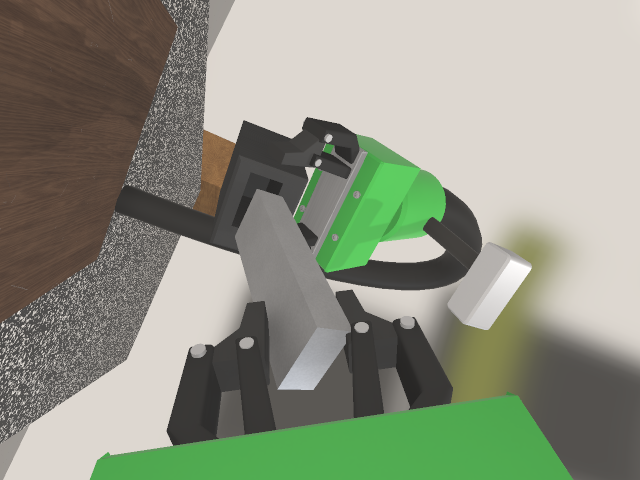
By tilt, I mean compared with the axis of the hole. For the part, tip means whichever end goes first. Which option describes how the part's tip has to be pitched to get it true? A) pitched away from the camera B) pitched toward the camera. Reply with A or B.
A

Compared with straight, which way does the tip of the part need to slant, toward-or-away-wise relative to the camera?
Away from the camera

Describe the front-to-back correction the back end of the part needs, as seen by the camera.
Leaning toward the camera

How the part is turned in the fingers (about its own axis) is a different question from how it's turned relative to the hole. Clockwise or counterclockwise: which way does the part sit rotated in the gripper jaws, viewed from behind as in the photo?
Clockwise

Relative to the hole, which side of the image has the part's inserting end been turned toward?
Left

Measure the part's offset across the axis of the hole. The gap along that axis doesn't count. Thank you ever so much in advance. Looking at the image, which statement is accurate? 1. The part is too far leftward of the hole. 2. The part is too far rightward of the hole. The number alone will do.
2

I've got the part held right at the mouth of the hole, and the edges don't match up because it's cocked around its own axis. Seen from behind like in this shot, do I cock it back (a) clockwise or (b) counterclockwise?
b

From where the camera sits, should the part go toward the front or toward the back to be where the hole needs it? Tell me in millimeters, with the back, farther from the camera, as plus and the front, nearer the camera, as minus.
-3.8 mm

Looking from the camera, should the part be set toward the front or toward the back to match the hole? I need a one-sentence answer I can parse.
It should be set toward the front.

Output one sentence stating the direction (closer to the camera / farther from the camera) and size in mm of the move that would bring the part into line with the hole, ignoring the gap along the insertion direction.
Move it 3.8 mm closer to the camera.
